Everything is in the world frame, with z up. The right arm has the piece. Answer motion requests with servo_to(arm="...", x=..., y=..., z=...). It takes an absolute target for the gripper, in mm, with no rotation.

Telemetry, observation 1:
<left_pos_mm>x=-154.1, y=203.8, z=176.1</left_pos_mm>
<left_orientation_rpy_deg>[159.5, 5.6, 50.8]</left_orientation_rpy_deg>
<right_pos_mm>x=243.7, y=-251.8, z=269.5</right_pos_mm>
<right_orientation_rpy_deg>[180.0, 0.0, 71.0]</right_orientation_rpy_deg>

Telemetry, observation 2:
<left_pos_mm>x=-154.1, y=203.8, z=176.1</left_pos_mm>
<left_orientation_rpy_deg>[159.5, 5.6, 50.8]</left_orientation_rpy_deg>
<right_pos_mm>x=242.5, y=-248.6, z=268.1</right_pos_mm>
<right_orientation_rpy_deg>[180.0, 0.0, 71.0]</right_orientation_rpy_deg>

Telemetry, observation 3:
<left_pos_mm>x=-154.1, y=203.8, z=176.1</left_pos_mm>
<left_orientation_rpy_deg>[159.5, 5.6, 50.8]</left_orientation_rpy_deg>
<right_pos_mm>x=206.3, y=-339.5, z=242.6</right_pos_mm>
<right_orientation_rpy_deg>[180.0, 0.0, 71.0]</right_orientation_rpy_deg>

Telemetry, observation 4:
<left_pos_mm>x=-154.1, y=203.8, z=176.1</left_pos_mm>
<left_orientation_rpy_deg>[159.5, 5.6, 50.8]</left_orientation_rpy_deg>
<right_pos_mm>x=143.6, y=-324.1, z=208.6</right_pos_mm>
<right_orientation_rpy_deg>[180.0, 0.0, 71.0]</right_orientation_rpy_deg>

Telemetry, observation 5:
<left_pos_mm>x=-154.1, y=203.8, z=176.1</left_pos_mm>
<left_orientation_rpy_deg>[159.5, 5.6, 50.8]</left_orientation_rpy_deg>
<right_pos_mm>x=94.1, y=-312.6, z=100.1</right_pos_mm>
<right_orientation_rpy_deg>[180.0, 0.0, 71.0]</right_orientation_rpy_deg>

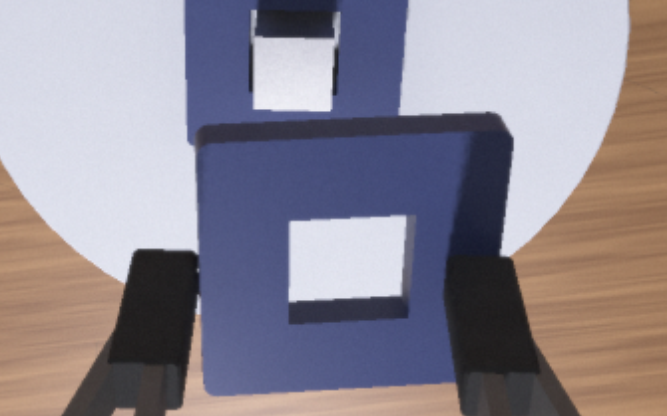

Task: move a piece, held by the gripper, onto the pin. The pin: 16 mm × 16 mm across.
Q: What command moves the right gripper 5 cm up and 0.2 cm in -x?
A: servo_to(arm="right", x=92.1, y=-312.6, z=150.1)

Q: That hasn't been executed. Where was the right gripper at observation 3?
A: x=206.3, y=-339.5, z=242.6

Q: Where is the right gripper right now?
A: x=94.1, y=-312.6, z=100.1
